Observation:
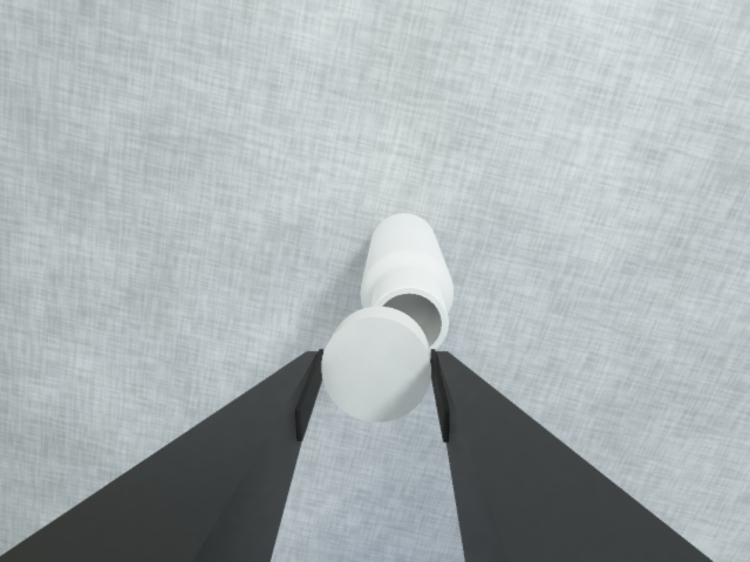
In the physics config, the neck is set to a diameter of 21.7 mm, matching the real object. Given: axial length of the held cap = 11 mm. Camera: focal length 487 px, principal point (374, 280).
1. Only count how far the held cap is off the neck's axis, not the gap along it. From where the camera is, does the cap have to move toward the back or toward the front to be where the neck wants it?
front
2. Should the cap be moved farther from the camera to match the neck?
No
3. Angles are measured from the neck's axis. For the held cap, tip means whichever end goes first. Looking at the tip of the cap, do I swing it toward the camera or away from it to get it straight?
Toward
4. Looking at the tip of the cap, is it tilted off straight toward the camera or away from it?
Away
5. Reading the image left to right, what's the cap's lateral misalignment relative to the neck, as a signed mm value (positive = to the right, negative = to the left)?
-7.7 mm
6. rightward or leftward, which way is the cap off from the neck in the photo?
leftward
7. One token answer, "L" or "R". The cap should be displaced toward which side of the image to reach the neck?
R
